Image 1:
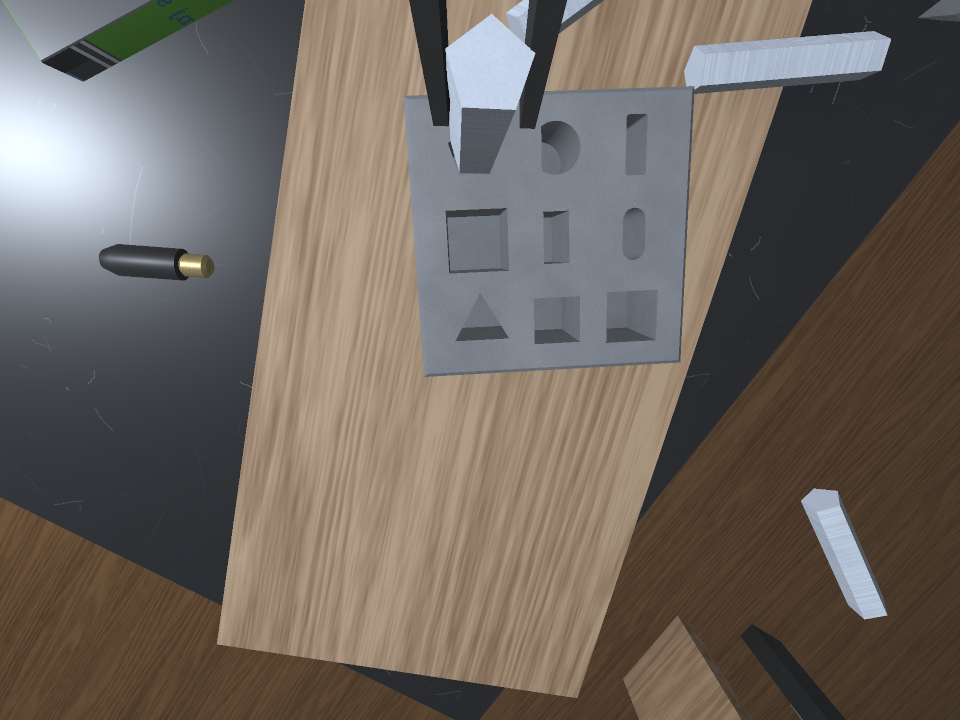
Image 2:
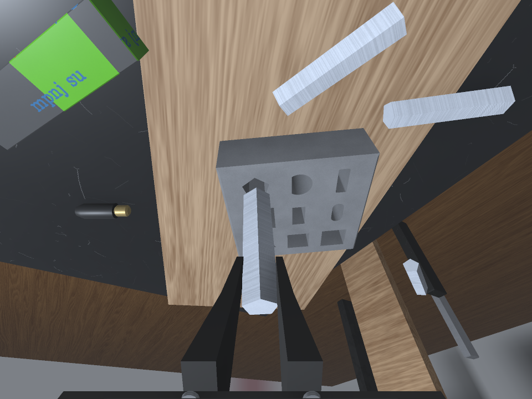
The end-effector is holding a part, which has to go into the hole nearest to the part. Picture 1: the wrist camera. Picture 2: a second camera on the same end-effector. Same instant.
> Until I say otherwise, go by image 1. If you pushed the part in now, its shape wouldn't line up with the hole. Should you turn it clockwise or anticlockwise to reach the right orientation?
Turn it anticlockwise.
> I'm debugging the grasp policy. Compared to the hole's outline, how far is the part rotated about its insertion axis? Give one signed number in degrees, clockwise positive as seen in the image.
4.2°
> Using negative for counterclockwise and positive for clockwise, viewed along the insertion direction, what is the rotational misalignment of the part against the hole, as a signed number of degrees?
+4.2°
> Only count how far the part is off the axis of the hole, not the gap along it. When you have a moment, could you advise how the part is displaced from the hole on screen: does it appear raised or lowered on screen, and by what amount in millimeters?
Lowered, 1.8 mm
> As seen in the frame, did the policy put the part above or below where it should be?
Below
